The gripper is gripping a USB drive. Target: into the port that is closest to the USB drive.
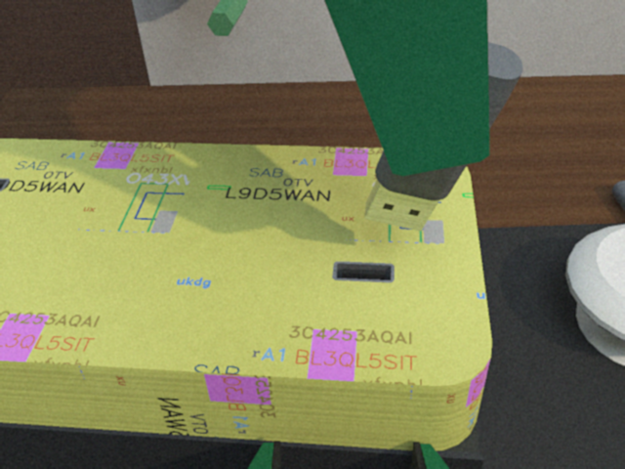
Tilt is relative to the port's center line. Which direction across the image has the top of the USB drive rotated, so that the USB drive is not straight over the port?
Right

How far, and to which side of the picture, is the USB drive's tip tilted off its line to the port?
14.9° to the left

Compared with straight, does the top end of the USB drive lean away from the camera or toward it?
toward

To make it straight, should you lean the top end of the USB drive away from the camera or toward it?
away

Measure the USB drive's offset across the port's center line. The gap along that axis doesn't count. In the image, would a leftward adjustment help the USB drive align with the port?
Yes

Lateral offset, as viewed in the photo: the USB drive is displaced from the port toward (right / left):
Right
